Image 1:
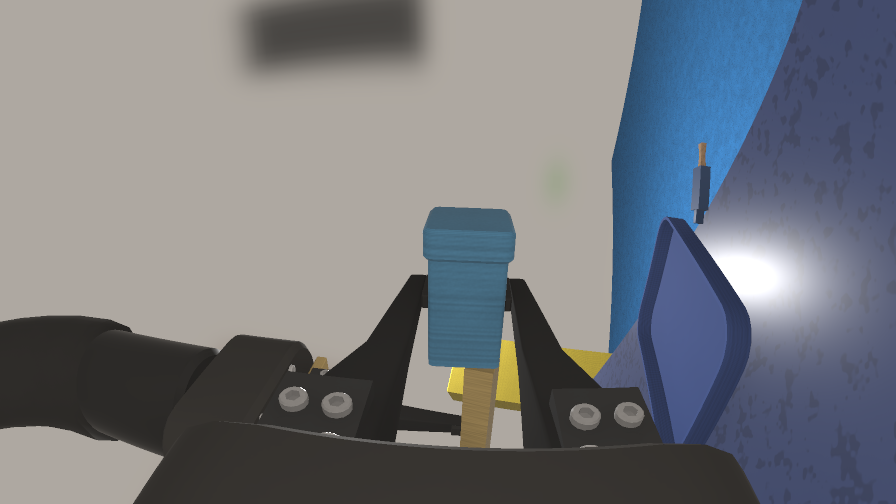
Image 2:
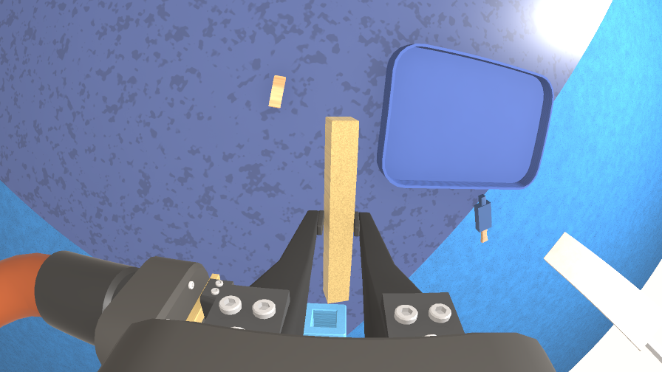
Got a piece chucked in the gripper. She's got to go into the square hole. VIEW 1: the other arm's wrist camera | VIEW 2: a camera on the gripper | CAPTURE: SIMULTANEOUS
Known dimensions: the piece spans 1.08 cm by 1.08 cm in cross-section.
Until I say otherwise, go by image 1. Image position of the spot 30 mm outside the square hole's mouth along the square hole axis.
x=461, y=411
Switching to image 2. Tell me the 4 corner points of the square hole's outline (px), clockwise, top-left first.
x=313, y=309, x=336, y=310, x=335, y=327, x=311, y=326
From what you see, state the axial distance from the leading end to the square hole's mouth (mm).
10.0 mm
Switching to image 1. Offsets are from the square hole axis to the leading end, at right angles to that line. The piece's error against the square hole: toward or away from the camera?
Away
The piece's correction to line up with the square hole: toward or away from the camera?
Toward
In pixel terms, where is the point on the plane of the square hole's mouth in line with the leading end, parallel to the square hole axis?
x=484, y=340
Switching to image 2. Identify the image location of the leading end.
x=335, y=295
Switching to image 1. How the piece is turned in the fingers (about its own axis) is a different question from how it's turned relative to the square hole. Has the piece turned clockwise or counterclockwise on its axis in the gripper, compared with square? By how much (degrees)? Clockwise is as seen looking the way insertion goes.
Counterclockwise, 16 deg
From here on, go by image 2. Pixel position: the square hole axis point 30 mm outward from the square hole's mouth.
x=323, y=273
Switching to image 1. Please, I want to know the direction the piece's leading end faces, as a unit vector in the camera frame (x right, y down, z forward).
[0.02, -0.93, -0.37]
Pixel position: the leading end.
x=482, y=363
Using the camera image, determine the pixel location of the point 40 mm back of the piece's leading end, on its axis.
x=476, y=436
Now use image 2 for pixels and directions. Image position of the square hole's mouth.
x=324, y=318
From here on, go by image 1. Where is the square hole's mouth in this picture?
x=464, y=348
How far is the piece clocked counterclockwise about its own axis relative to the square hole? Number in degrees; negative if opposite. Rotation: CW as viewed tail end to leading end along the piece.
16
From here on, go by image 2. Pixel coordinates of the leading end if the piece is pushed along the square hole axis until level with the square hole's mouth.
x=335, y=309
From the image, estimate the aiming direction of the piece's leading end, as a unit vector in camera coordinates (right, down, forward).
[-0.02, 0.93, 0.37]
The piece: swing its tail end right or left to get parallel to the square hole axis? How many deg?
Left, 1 deg
